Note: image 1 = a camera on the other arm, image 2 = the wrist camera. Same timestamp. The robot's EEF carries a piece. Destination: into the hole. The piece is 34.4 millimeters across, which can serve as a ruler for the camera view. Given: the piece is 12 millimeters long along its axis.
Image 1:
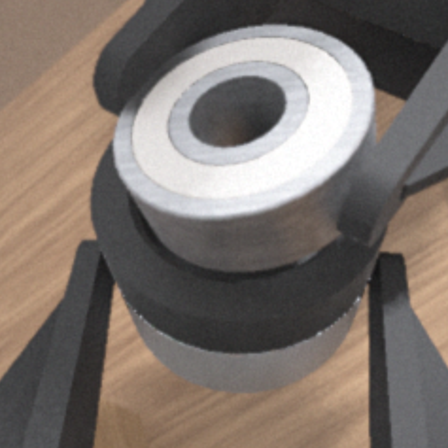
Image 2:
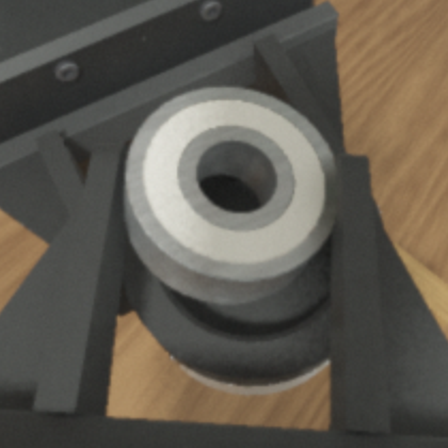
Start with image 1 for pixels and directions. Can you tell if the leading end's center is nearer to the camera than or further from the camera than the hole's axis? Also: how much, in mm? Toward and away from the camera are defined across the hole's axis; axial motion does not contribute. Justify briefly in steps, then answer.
Image 1: leading end at x=256, y=171, hole at x=240, y=184
Image 2: leading end at x=224, y=207, hole at x=251, y=240
Let g be the gap along the axis, d the offset away from image 1's camera, and s the offset to the right in image 1
s ≈ 2.5 mm
In image 1 it looks 1.8 mm out along the axis: 0.63 g + 0.78 d - 0.02 s = 1.8
In image 2 it looks 5.7 mm out along the axis: 0.31 g - 0.81 d - 0.51 s = 5.7
Solving: g = 9.2 mm, d = -5.1 mm
Answer: 5.1 mm nearer
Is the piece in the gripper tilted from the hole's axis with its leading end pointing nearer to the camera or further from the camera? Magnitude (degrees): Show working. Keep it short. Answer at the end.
Leading end at x=256, y=171
10 mm back along its center line: x=239, y=120
If it were straight, that would be at x=256, y=120
The difference has a component of 2.4 px further from the camera
At about 5.6 px/mm, that's 2.4 / 5.6 = 0.4 mm
Its rear end leans asin(0.4 / 10) = 2° that way, so its leading end points nearer to the camera
Answer: 2 degrees nearer
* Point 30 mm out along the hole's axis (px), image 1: x=234, y=22
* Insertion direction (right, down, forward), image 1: [0.02, 0.49, 0.87]
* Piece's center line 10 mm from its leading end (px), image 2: x=235, y=180
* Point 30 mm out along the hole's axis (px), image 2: x=252, y=174
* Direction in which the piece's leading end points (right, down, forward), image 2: [-0.19, 0.44, 0.88]
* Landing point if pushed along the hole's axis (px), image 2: x=226, y=225
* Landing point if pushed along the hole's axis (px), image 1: x=255, y=209
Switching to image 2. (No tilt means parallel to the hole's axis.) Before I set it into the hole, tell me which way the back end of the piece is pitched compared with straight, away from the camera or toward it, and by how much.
Away from the camera by 4°
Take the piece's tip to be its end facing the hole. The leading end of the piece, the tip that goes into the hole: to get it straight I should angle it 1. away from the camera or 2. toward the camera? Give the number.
1
